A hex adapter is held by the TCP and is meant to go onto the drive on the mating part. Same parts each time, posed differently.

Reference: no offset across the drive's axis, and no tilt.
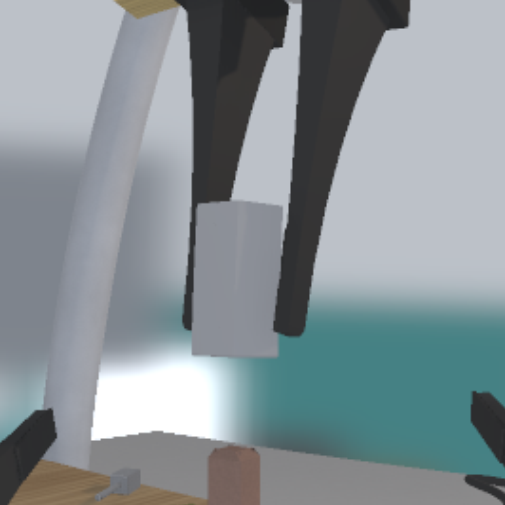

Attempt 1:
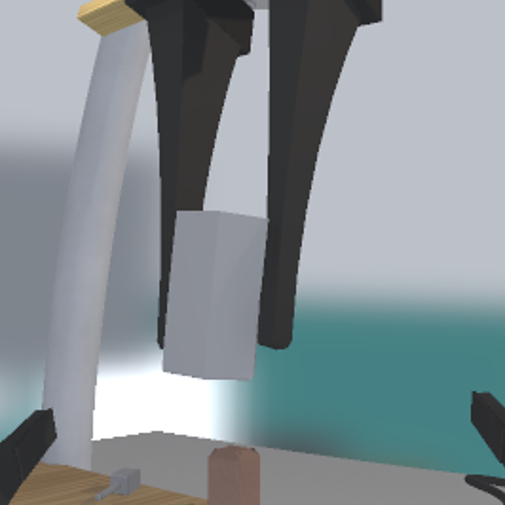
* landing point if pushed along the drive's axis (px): [208, 454]

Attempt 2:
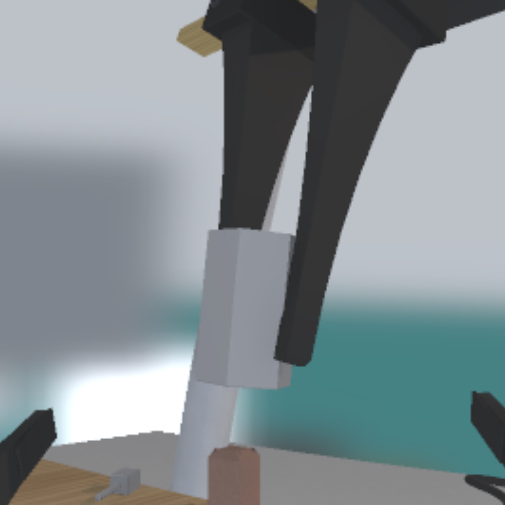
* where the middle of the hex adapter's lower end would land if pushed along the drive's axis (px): [242, 449]
